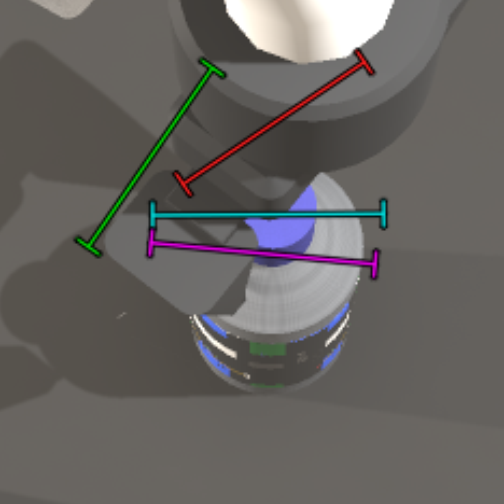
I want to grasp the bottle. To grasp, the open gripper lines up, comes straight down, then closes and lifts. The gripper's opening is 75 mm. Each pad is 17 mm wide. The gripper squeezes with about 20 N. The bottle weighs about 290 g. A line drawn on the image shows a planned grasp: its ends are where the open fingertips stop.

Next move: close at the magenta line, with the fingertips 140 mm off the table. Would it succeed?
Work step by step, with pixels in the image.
Open fingertips: (151, 242) and (375, 264)
Way in: clear.
The fingers overlap it by 24 mm from their tips.
Width at the pads: 27 mm
Once gripped, the pads press on it about 10° from head-on.
Weight: about 290 g
Center of mass: (271, 277), 9 mm horizontally from the middle of where it's gripped
The pads can hold that.
Answer: Yes.
